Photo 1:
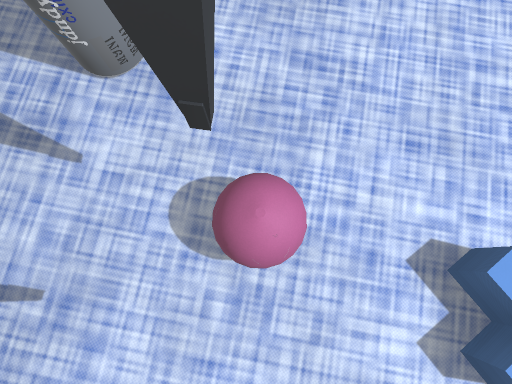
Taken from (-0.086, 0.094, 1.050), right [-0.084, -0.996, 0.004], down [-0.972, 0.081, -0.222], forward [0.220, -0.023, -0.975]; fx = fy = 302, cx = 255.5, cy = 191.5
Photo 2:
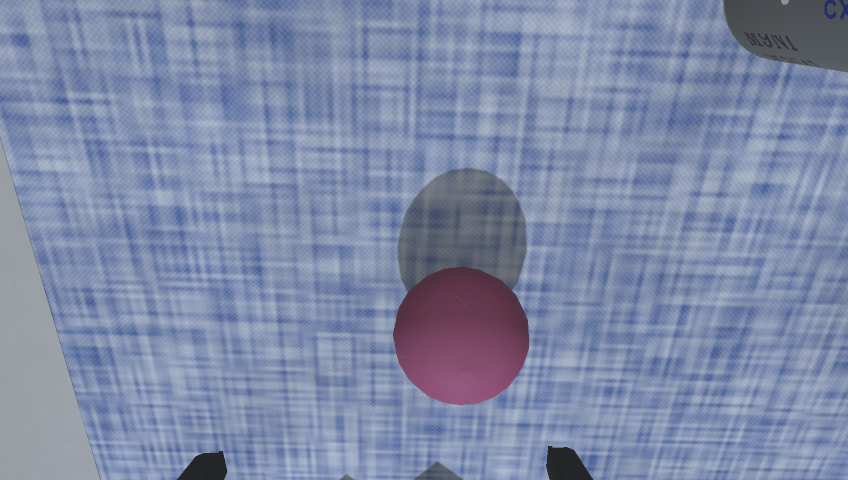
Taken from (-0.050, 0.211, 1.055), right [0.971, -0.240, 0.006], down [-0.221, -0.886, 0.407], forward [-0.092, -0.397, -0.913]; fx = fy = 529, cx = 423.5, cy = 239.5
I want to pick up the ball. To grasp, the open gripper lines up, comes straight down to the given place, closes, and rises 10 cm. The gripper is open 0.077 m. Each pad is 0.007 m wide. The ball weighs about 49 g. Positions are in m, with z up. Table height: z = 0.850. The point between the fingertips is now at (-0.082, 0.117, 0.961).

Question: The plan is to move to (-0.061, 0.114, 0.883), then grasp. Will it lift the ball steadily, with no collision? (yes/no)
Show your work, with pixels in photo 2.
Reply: Open fingertips: (351, 290) and (558, 287)
Their height above the table: 0.033 m
Way in: clear.
The fingers overlap it by 0.010 m from their tips.
They meet a corner or a slope.
That's too steep for friction to hold.
Answer: no
